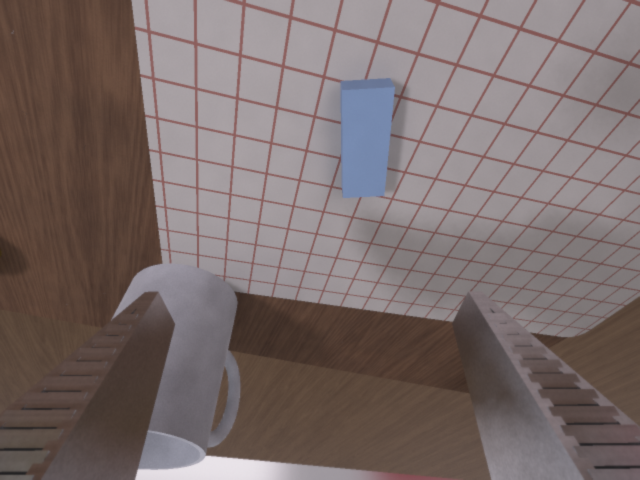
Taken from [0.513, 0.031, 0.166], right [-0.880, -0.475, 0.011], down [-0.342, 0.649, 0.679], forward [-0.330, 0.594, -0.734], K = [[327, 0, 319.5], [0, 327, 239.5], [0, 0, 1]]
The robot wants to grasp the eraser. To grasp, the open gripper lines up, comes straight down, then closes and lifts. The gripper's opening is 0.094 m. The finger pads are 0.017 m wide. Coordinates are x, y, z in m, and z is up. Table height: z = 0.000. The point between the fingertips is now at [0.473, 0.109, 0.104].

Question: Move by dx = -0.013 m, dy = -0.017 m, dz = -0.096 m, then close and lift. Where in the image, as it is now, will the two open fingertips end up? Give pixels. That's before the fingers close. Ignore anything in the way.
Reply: [262, 143] and [443, 144]

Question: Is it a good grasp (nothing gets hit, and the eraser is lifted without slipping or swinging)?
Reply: Yes.

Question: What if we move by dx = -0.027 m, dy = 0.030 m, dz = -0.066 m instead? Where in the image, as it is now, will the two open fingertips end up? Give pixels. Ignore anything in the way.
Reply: [247, 250] and [417, 250]

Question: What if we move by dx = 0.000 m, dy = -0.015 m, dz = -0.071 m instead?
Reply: [226, 160] and [432, 161]

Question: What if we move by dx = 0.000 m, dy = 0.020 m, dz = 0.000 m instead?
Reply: [156, 338] and [418, 337]

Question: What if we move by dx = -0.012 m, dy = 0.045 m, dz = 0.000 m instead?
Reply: [177, 374] and [403, 373]

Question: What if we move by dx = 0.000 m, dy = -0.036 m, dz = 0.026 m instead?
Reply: [160, 321] and [630, 319]

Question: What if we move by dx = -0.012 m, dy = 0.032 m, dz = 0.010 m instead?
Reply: [175, 385] and [429, 384]

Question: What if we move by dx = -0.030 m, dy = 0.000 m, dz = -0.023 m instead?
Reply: [263, 280] and [495, 280]
